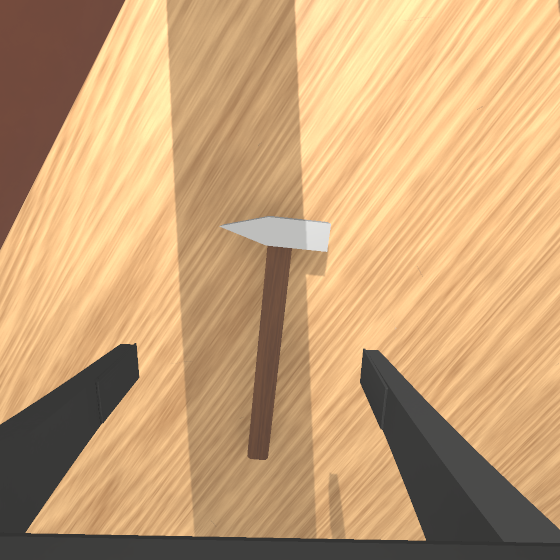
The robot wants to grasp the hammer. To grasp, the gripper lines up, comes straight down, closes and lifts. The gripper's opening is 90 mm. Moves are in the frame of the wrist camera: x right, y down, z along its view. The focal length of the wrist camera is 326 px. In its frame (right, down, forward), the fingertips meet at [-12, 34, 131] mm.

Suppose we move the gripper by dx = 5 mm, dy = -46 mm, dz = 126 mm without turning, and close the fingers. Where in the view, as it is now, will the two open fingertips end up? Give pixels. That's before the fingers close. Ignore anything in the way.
[214, 262] and [328, 265]

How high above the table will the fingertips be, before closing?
8 mm

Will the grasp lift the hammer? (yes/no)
yes

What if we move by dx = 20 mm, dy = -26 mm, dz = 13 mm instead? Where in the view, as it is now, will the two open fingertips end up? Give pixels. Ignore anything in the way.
[196, 295] and [399, 300]

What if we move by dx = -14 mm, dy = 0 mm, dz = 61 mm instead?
[159, 335] and [311, 338]

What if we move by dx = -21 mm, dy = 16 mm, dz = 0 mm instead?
[86, 399] and [310, 404]

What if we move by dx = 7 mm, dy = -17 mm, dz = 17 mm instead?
[169, 314] and [367, 319]
